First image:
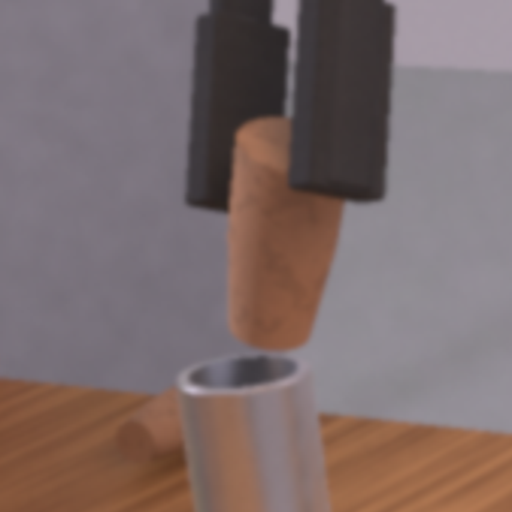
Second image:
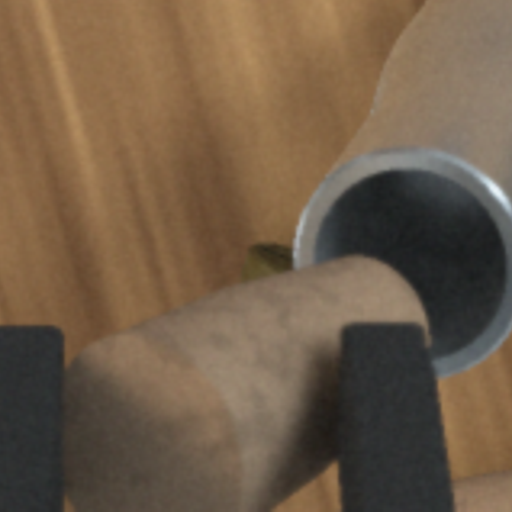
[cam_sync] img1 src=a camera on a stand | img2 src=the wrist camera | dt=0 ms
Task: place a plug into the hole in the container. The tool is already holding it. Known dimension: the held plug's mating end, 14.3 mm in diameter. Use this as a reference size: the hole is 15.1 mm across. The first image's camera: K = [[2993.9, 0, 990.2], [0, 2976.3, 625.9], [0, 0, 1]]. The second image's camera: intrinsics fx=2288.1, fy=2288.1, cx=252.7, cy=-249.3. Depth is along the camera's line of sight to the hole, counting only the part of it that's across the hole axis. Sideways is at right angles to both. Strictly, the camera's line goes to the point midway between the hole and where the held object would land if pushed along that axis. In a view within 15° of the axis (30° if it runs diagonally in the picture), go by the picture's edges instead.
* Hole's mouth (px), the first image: x=243, y=372
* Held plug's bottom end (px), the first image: x=269, y=329
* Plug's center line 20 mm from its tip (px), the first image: x=287, y=203
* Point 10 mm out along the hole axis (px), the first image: x=233, y=302
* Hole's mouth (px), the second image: x=409, y=265
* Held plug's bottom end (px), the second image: x=365, y=328
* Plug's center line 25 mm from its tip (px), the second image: x=176, y=433
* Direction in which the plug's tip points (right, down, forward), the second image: [0.54, -0.06, 0.84]
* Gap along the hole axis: 5.6 mm
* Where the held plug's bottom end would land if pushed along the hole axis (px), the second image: x=376, y=306
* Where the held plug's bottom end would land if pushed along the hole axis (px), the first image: x=275, y=369
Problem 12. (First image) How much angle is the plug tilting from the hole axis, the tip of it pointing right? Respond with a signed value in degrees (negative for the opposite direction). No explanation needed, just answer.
-13
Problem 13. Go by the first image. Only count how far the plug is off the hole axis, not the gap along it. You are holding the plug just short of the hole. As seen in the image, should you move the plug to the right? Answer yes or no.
No
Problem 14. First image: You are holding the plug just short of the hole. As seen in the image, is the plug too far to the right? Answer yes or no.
Yes
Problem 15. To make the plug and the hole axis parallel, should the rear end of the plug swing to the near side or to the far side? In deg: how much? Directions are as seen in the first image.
Far side, 17 degrees
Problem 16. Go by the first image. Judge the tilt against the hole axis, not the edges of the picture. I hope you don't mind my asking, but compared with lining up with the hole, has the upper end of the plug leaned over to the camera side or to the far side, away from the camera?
Camera side
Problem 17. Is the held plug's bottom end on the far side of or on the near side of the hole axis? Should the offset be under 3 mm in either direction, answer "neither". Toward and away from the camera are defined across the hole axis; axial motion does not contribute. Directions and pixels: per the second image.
Far side
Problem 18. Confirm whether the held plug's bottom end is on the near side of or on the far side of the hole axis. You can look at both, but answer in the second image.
Far side
